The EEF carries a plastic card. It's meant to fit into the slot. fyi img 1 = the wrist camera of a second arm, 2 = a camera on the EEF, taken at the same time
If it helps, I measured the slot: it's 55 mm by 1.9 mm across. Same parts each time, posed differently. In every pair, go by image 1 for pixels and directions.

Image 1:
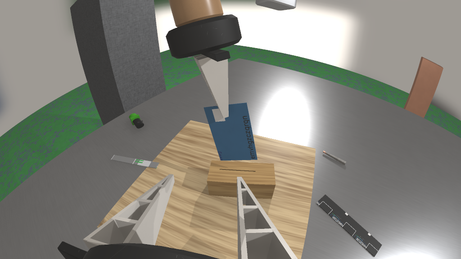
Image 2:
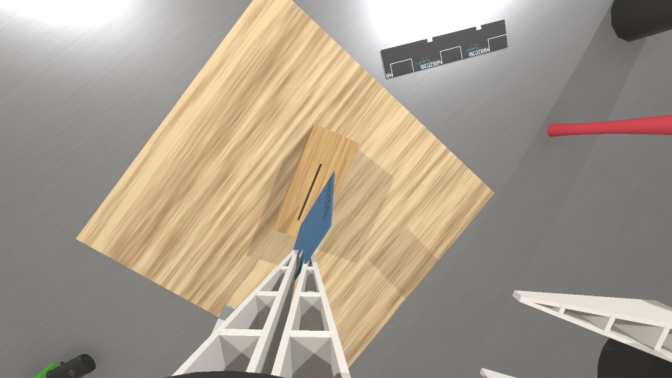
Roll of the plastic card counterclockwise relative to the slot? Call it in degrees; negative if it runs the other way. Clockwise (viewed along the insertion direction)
-7
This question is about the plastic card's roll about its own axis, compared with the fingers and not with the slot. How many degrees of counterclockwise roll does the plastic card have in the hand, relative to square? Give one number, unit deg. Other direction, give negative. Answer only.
-30
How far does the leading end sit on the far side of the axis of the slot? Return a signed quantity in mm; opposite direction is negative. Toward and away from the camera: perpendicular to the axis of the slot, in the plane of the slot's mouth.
-4.6
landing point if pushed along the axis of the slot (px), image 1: (238, 172)

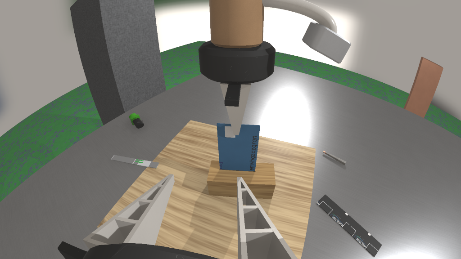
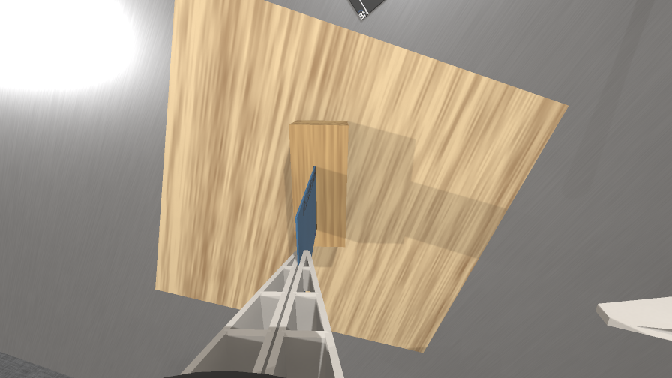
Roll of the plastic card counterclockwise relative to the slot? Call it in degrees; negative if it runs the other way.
0
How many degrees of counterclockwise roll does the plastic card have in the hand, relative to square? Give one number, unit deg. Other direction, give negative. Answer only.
0
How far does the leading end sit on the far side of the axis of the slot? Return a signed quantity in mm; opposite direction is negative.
0.0
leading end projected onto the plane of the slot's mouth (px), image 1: (237, 170)

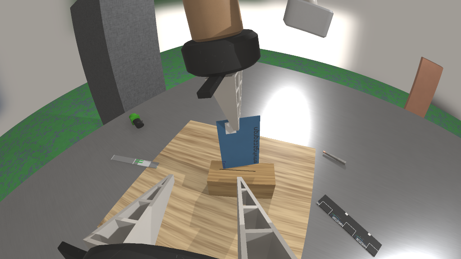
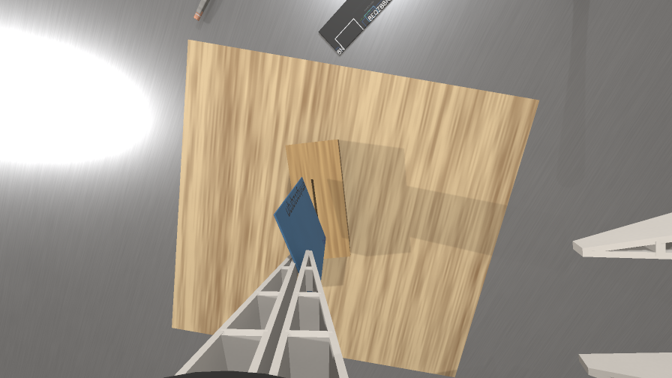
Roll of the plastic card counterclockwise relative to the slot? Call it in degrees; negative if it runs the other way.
13
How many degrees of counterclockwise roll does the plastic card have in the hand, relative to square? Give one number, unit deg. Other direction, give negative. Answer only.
20
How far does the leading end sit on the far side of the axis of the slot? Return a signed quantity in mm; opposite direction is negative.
-0.1
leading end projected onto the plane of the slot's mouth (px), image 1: (240, 170)

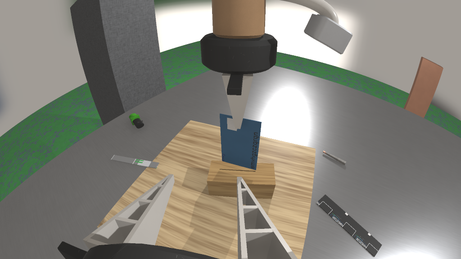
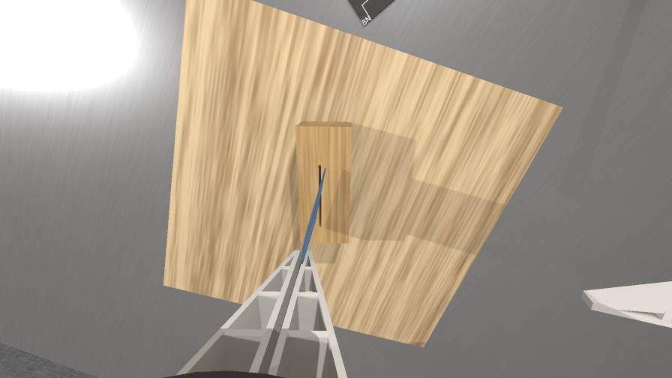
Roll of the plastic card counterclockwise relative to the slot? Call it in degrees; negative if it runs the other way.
-16
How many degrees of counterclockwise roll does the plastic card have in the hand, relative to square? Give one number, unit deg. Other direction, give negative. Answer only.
-16
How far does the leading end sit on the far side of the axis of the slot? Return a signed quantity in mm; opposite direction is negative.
2.3
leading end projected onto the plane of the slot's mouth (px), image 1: (238, 169)

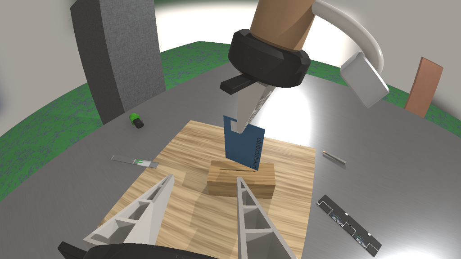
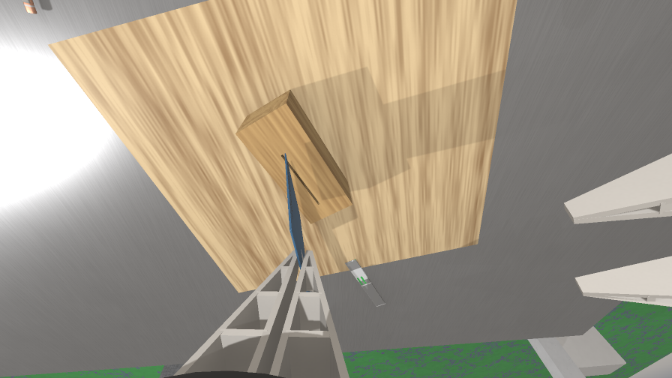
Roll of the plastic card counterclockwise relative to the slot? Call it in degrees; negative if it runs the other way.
-23
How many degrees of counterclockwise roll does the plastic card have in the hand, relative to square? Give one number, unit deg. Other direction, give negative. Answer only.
7
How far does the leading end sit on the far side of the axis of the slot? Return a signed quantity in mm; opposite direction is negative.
3.9
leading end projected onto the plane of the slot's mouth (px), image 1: (241, 168)
